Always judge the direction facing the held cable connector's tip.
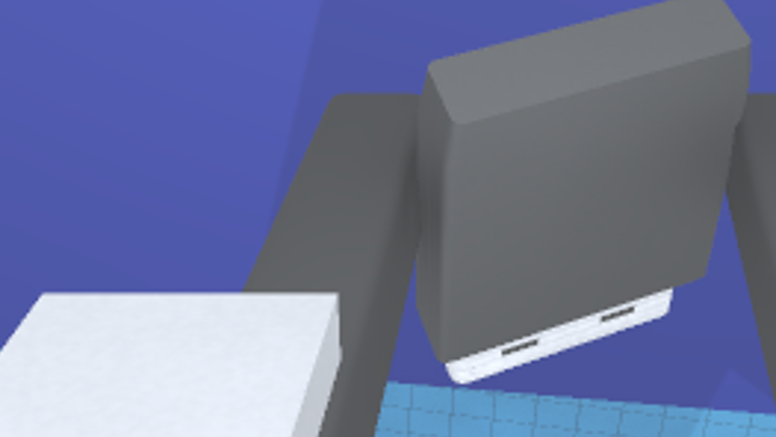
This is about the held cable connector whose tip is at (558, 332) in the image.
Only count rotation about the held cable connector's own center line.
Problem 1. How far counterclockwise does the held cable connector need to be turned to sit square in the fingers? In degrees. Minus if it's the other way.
23
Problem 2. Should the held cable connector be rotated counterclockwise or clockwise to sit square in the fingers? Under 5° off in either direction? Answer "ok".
Counterclockwise
